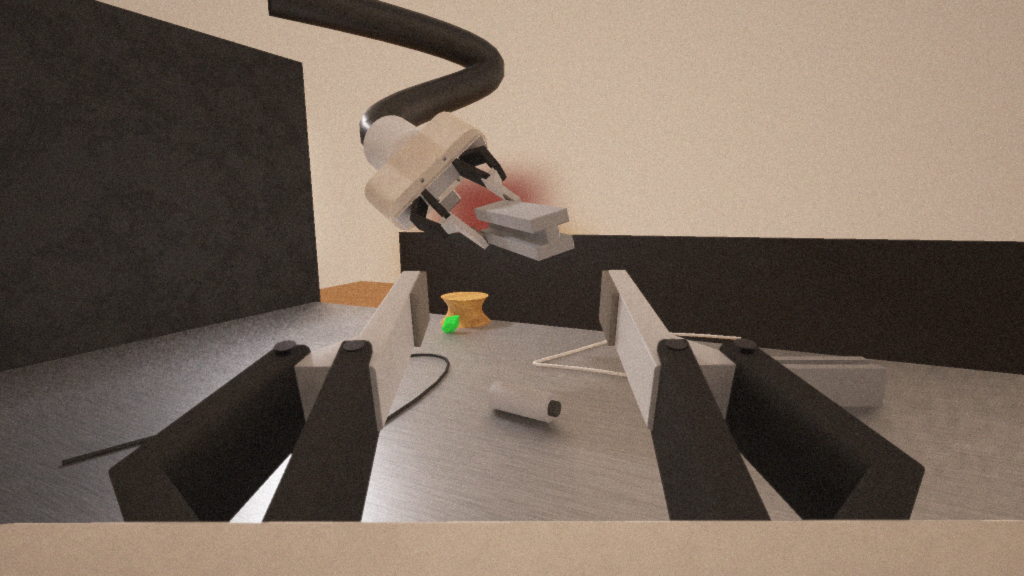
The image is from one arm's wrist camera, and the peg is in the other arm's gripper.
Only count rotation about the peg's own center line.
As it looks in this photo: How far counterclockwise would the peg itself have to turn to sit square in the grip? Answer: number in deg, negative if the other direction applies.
28
